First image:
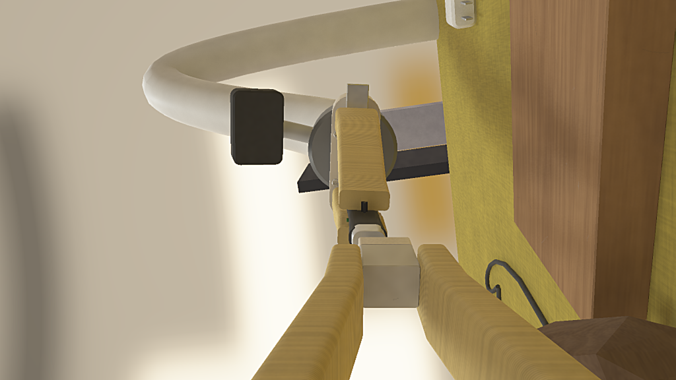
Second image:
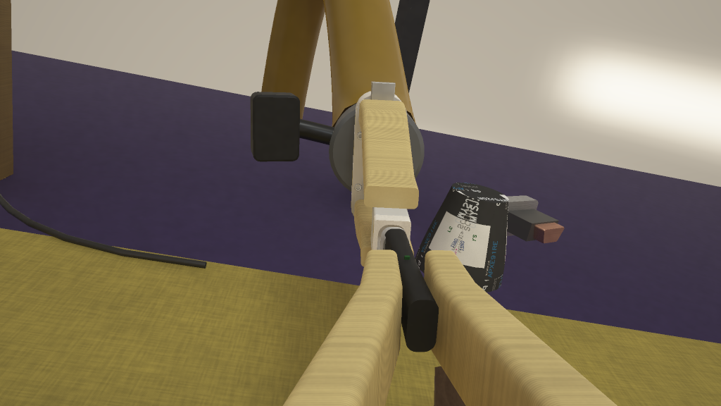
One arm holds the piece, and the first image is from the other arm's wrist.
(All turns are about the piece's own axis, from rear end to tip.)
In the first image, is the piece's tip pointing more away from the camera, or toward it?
toward
